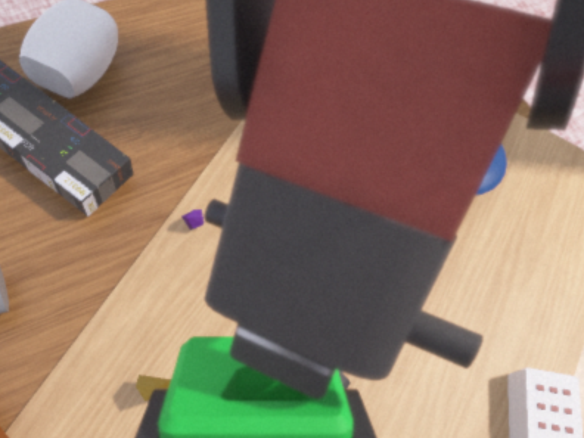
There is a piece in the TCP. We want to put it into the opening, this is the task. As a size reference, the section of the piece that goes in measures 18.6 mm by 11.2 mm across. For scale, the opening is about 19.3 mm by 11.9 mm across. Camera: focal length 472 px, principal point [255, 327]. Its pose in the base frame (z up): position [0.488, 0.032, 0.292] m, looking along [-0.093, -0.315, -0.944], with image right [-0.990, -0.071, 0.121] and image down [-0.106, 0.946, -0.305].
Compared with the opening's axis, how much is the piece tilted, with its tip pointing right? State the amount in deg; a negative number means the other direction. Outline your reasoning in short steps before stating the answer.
Tip at [282, 366]
50 mm back along its center line: [393, 66]
If it were straight, that would be at [292, 50]
The difference has a component of 102.0 px right
At about 7.43 px/mm, that's 102.0 / 7.43 = 13.7 mm
Its back end leans asin(13.7 / 50) = 16° that way, so its tip points left
=> -16
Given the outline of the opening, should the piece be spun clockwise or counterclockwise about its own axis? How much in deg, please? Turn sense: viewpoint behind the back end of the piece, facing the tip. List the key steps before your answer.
Across its tip, its midline runs from [241, 346] to [326, 386]
Matched to the opening, that would run from [236, 354] to [327, 377]
So it's rolled about 23° clockwise
=> 23 degrees counterclockwise
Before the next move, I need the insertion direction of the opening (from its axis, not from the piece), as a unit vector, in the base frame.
[-0.14, 0.70, -0.70]
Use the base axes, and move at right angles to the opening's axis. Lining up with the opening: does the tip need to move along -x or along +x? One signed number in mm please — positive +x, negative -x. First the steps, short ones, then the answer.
Move right ≈ -1.9 mm, along [-0.99, -0.03, 0.16]
Move to the far side ≈ 2.0 mm, along [-0.09, -0.71, -0.70]
x: -1.9 × -0.99 + 2.0 × -0.09 = 1.7 mm
=> 1.7
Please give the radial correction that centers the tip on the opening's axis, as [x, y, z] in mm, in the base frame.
[1.7, -1.3, -1.7]
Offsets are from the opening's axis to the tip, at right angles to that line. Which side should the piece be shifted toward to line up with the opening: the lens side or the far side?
the far side
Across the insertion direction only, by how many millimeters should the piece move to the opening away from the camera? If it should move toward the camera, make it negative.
+2.0 mm
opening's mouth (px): [272, 382]
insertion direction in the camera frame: [0.00, 0.89, 0.45]
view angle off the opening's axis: 56 degrees
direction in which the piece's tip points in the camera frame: [-0.27, 0.85, 0.45]
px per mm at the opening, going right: 5.2
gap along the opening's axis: 5.0 mm
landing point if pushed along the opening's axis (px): [282, 388]
